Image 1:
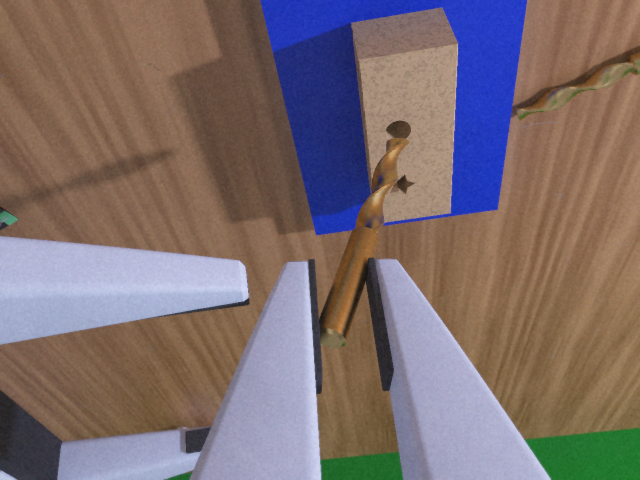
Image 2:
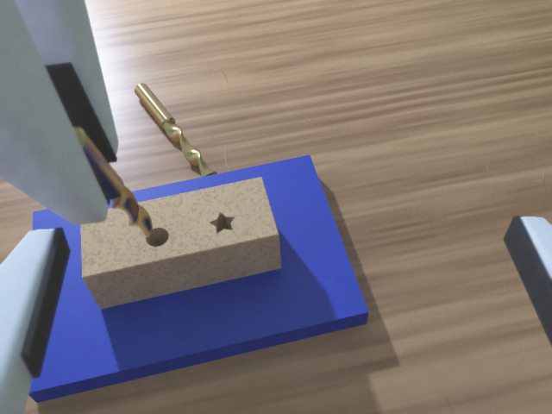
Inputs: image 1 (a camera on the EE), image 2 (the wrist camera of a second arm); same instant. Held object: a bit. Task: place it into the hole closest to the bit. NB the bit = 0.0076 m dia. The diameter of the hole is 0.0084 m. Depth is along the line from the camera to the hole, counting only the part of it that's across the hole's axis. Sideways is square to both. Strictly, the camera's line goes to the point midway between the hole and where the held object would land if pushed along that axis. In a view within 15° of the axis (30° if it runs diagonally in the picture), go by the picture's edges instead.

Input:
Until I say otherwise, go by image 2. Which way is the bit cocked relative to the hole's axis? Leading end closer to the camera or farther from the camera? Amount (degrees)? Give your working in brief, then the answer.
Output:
Leading end at [145, 227]
50 mm back along its center line: [102, 177]
If it were straight, that would be at [106, 124]
The difference has a component of 40.9 px closer to the camera
At about 2.49 px/mm, that's 40.9 / 2.49 = 16.4 mm
Its back end leans asin(16.4 / 50) = 19° that way, so its leading end points farther from the camera
So: Farther, 19 degrees
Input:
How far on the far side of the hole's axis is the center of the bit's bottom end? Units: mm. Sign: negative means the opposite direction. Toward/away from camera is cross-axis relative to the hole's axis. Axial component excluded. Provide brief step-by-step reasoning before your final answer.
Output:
Image 2: leading end at [145, 227], hole at [157, 237]
Image 1: leading end at [397, 142], hole at [398, 131]
Let g be the gap along the axis, d the offset away from image 2's camera, and s the offset to the right in image 2
s ≈ -2.6 mm
In image 2 it looks 4.5 mm out along the axis: 0.61 g + 0.79 d + 0.01 s = 4.5
In image 1 it looks -0.9 mm across the axis (right is positive): 1.0 d + 0.03 s = -0.9
Solving: g = 8.5 mm, d = -0.8 mm
So: -0.8
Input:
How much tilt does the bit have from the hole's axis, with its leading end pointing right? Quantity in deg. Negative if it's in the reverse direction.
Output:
7
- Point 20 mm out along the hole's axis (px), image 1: [408, 171]
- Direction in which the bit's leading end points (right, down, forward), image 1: [0.29, -0.72, 0.63]
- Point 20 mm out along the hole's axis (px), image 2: [145, 203]
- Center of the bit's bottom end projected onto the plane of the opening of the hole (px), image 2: [151, 241]
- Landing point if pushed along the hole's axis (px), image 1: [393, 125]
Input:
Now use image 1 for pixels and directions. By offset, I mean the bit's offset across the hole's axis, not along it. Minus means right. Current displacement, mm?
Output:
1.0 mm
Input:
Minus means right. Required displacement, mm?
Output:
-1.0 mm
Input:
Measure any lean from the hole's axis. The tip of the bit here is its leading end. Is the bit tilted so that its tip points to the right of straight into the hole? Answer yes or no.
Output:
yes
